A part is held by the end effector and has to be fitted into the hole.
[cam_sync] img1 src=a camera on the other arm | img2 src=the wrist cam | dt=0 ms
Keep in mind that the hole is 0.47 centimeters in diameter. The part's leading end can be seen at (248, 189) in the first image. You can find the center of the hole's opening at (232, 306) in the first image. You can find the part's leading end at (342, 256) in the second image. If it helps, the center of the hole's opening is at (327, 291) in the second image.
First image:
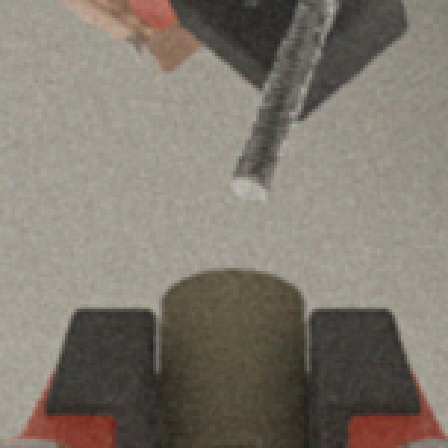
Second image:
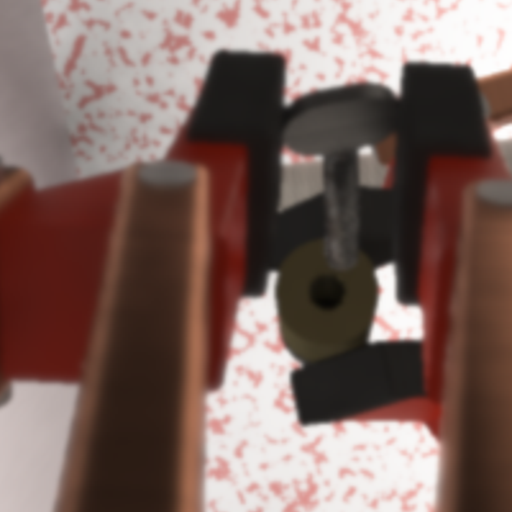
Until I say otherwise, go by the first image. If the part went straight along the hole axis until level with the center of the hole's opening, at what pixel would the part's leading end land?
(249, 295)
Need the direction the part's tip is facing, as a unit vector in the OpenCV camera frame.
[-0.31, 0.85, -0.42]
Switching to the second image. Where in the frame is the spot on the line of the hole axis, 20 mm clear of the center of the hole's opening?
(328, 258)
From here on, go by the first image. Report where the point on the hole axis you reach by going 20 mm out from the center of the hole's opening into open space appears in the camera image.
(232, 133)
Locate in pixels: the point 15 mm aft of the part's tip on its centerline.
(294, 67)
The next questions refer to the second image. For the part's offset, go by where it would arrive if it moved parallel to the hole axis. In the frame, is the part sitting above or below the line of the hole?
Above
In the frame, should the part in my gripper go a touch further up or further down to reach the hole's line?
down
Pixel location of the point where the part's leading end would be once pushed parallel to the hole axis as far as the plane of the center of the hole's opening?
(340, 276)
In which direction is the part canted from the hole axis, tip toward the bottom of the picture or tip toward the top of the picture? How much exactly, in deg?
18 deg down
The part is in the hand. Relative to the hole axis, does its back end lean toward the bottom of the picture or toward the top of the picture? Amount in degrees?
18 deg up
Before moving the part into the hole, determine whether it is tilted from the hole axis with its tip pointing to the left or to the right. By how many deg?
1 deg right
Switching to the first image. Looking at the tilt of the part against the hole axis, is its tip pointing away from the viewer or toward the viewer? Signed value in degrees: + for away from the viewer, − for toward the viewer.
3
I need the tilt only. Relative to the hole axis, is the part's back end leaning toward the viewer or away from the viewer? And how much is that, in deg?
3 deg toward
